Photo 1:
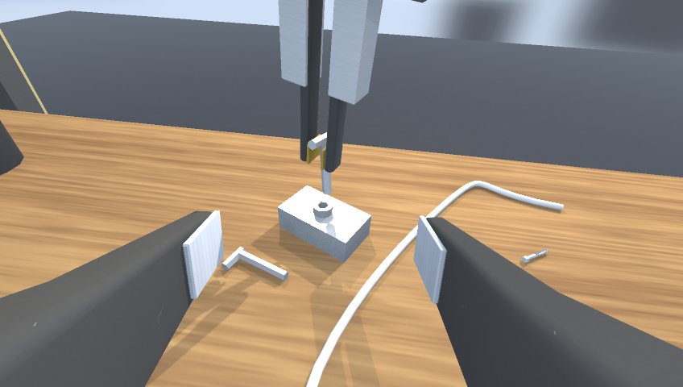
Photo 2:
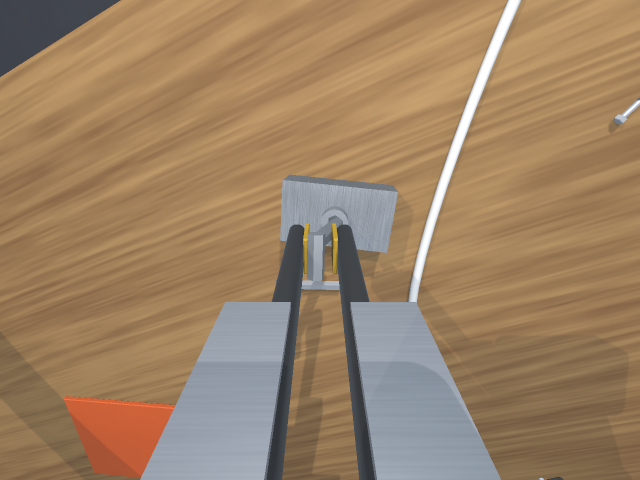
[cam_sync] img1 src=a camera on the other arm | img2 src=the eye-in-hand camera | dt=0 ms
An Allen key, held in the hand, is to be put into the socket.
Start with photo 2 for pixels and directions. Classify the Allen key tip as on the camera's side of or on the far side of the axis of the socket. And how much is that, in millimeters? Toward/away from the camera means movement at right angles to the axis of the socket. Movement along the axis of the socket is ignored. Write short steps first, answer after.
Photo 2: tip at (337,223), socket at (334,222)
Photo 1: tip at (327,192), socket at (322,204)
Let g be the gap along the axis, d the offset away from photo 2's camera, and s the offset to the right in photo 2
s ≈ 1.7 mm
In photo 2 it looks 0.3 mm out along the axis: 0.3 g + 0.95 d - 0.02 s = 0.3
In photo 1 it looks 9.2 mm out along the axis: 0.77 g - 0.5 d - 0.41 s = 9.2
Solving: g = 10.9 mm, d = -3.1 mm
Answer: 3.1 mm to the camera's side

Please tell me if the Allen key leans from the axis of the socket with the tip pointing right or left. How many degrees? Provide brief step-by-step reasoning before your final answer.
Tip at (337,223)
30 mm back along its center line: (323,235)
If it were straight, that would be at (334,244)
The difference has a component of 11.7 px left
At about 2.32 px/mm, that's 11.7 / 2.32 = 5.0 mm
Its back end leans asin(5.0 / 30) = 10° that way, so its tip points right
Answer: 10 deg right

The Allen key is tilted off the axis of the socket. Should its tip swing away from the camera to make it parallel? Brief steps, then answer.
Tip at (337,223)
30 mm back along its center line: (323,235)
If it were straight, that would be at (334,244)
The difference has a component of 6.4 px towards the camera
At about 2.17 px/mm, that's 6.4 / 2.17 = 2.9 mm
Its back end leans asin(2.9 / 30) = 6° that way, so its tip points away from the camera
Answer: No
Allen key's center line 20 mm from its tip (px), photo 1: (325,168)
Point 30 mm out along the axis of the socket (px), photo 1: (323,172)
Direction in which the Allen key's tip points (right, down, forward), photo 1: [0.03, 0.89, 0.46]
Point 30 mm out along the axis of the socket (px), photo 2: (331,241)
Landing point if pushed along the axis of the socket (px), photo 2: (338,217)
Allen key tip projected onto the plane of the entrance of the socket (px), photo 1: (327,203)

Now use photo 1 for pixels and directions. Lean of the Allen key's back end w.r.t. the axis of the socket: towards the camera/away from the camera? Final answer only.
Away

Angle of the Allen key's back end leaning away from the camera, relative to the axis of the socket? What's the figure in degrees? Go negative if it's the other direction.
11
